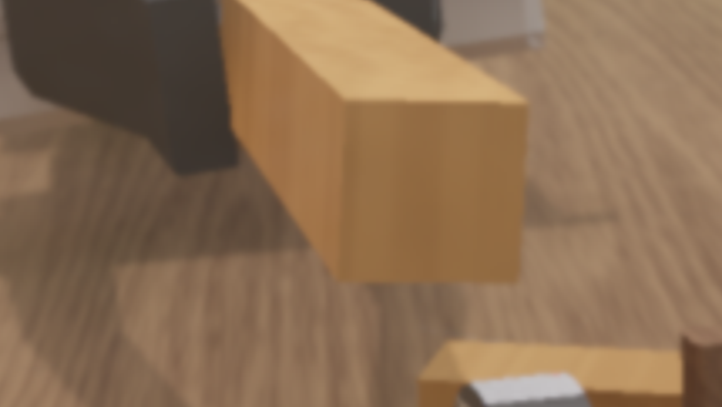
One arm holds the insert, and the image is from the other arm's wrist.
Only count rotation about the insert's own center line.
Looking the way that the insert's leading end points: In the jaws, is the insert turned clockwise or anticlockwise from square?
Anticlockwise

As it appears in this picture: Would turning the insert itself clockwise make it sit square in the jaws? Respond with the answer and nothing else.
No

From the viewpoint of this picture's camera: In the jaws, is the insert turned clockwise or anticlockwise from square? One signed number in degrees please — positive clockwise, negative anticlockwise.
10

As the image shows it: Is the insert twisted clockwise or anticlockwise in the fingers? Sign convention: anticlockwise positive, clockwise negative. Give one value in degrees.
-10

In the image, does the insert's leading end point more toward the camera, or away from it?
Toward
